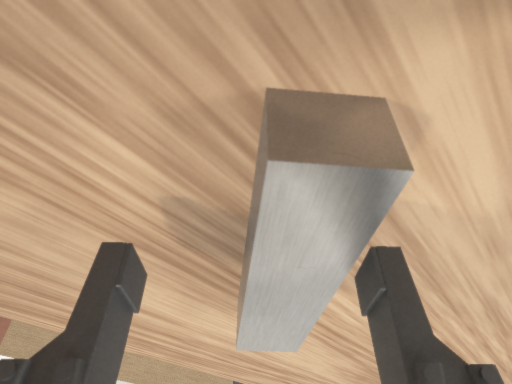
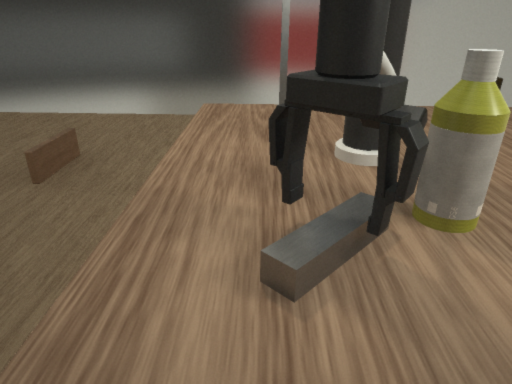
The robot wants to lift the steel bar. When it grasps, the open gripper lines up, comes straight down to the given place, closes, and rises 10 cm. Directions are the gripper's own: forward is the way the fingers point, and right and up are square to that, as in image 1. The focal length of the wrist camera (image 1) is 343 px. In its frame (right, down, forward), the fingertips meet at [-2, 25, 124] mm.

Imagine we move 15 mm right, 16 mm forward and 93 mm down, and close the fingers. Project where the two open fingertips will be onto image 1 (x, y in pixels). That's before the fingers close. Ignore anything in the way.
[209, 312] and [343, 314]

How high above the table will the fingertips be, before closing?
10 mm

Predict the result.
It swings in the fingers, since they grip too far from its center of mass.

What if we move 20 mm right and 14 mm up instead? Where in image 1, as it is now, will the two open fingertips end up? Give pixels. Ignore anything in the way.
[191, 239] and [432, 243]
